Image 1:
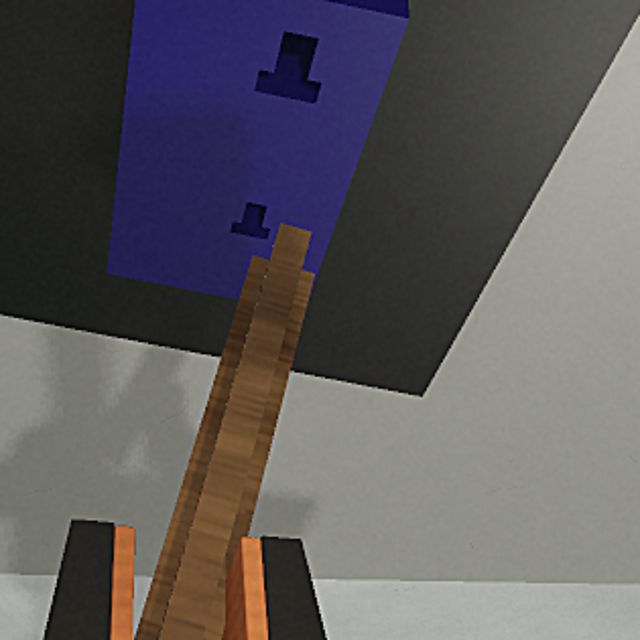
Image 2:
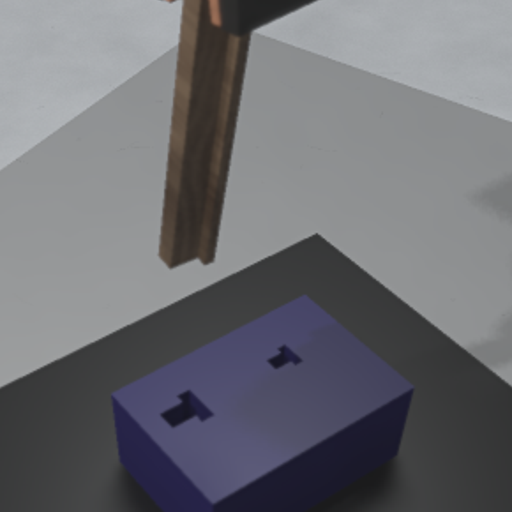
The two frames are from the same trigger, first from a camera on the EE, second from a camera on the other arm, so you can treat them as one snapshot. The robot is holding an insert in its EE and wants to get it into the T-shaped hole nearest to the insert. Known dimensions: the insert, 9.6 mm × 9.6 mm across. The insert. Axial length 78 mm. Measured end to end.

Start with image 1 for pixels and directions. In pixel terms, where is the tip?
(288, 250)
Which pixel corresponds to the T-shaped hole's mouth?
(293, 67)
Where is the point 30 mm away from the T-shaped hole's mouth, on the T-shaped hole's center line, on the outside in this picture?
(282, 175)
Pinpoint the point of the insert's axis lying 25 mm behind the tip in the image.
(252, 378)
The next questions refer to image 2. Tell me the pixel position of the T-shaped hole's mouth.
(184, 411)
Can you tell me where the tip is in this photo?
(182, 257)
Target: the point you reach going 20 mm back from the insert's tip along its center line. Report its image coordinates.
(192, 176)
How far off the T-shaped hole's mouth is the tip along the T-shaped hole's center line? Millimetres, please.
43.6 mm
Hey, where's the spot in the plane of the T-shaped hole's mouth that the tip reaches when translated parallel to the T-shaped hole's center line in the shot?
(187, 401)
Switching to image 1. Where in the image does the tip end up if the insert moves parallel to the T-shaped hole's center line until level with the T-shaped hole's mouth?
(302, 84)
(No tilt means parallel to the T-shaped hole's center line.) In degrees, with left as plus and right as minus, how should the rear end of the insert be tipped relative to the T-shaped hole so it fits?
-8°
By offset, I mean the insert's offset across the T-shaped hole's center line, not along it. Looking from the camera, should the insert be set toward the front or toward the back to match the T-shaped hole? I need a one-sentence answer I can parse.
It should be set toward the front.
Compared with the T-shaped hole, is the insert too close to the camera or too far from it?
Too far
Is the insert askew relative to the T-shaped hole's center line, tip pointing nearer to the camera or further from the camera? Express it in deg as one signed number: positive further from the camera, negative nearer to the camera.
-3
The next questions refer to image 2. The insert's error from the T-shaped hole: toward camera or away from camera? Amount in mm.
Away from camera, 3.4 mm.
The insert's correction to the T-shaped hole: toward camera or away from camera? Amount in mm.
Toward camera, 3.4 mm.
